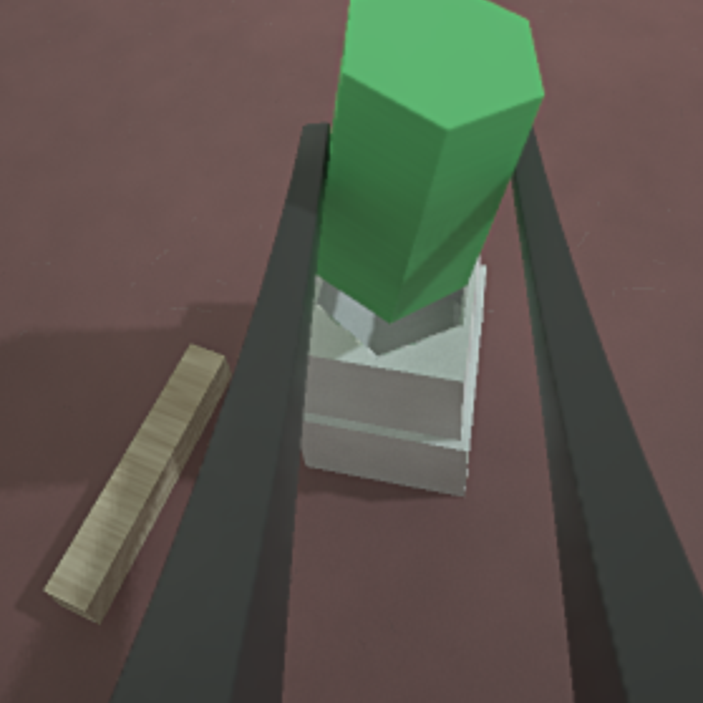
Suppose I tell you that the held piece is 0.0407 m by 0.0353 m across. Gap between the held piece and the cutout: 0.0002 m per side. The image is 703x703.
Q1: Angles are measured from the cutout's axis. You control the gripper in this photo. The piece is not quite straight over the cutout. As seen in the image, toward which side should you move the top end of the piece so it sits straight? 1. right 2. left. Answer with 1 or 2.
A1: 2

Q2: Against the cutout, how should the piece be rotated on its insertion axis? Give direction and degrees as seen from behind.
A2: Clockwise 10°

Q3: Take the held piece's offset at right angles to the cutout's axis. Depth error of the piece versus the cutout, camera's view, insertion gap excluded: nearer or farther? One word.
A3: nearer

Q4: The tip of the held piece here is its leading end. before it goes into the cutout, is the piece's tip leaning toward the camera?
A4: no
